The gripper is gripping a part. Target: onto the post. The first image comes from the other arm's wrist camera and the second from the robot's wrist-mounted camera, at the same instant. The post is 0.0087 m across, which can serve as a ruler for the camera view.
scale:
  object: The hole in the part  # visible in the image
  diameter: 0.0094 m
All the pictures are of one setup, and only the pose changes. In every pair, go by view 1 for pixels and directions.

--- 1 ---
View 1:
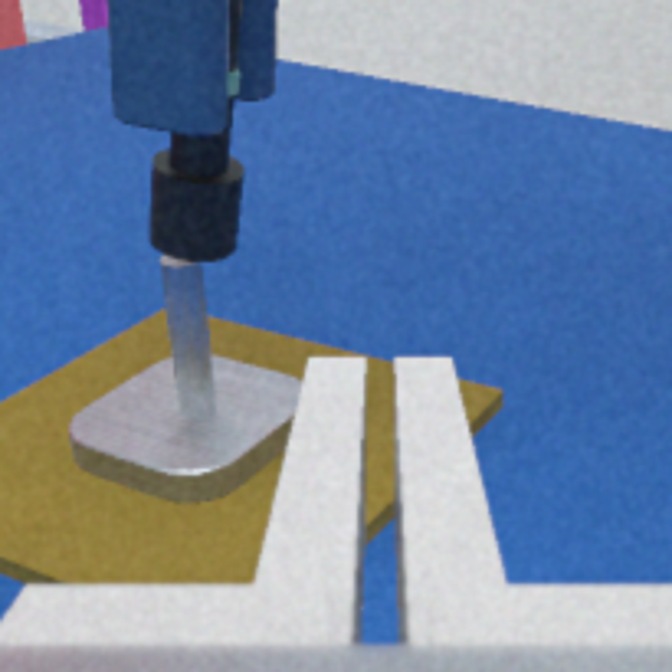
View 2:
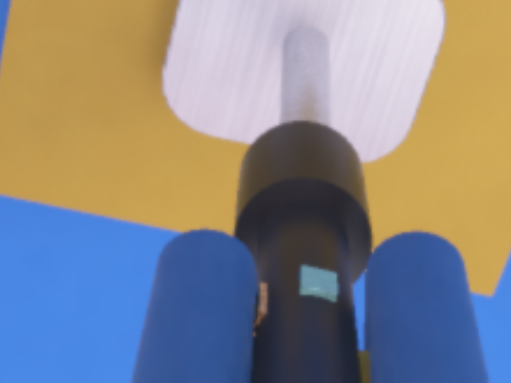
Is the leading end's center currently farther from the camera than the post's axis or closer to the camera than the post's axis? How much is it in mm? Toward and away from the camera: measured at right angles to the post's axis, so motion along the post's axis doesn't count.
closer, 0.9 mm
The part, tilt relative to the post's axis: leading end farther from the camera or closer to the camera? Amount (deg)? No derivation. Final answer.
farther, 6°
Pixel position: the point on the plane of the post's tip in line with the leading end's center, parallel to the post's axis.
(194, 258)
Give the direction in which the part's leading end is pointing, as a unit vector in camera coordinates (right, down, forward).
[-0.16, 0.80, 0.58]

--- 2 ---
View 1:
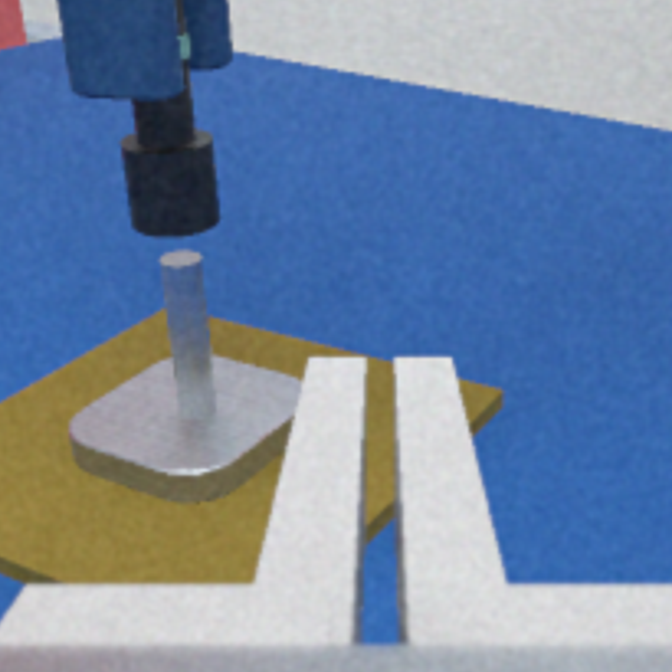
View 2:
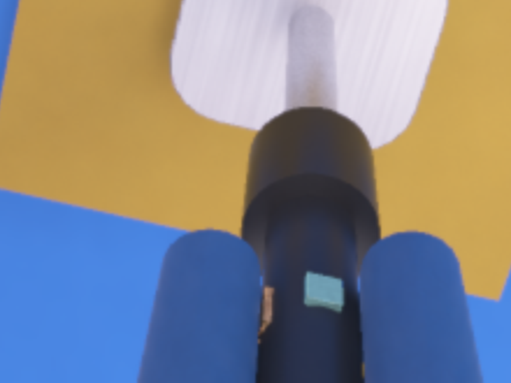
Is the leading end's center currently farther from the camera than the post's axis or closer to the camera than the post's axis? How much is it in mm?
0.0 mm
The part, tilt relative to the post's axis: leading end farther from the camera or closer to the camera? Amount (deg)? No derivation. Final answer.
0°
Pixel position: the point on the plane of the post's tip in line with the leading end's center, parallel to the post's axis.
(180, 258)
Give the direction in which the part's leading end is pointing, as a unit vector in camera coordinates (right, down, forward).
[0.02, 0.85, 0.53]

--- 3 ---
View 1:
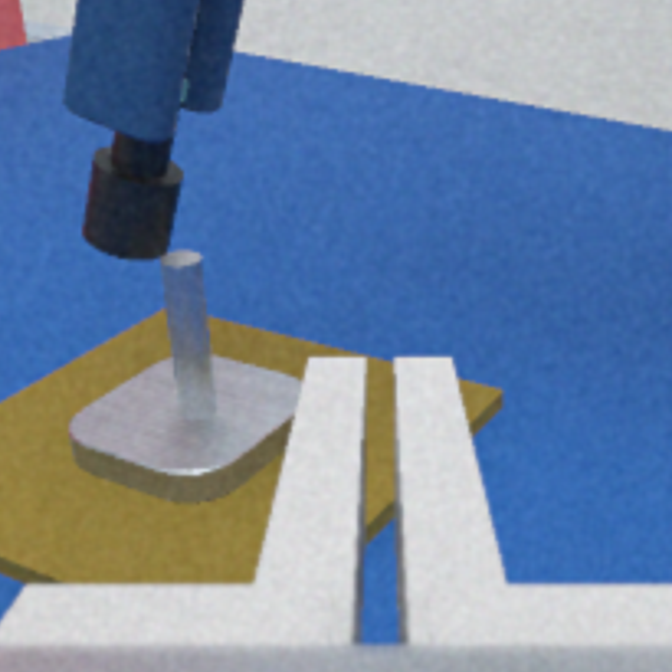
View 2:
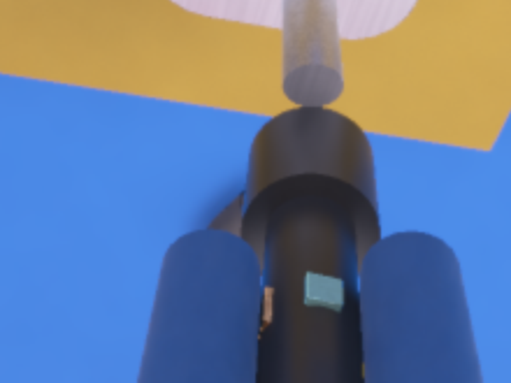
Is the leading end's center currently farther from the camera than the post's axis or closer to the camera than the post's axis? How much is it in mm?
farther, 6.2 mm
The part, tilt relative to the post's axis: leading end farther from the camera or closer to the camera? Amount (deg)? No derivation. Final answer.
farther, 7°
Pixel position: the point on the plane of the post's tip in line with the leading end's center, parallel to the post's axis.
(127, 252)
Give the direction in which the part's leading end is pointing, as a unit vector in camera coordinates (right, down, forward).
[-0.28, 0.79, 0.55]

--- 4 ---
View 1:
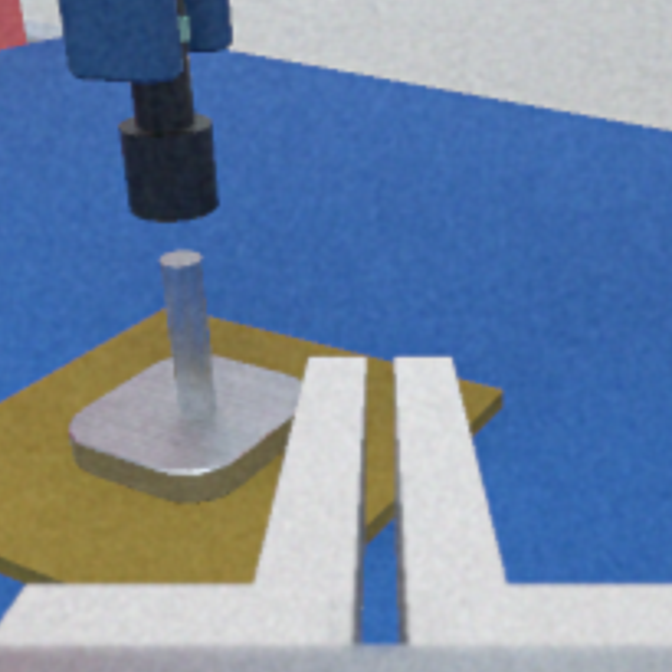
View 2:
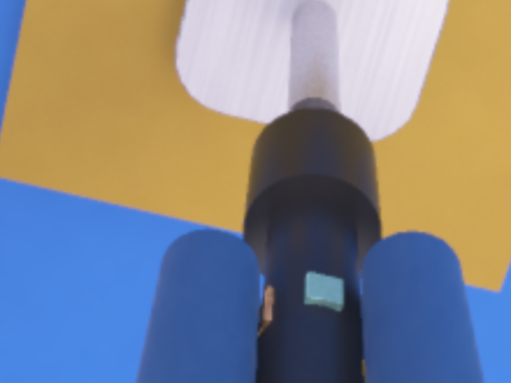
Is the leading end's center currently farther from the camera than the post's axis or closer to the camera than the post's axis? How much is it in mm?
0.0 mm
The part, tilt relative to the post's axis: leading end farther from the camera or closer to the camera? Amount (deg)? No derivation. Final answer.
0°
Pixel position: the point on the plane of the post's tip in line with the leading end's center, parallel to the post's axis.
(180, 258)
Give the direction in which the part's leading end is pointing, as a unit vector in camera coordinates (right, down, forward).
[0.01, 0.85, 0.52]
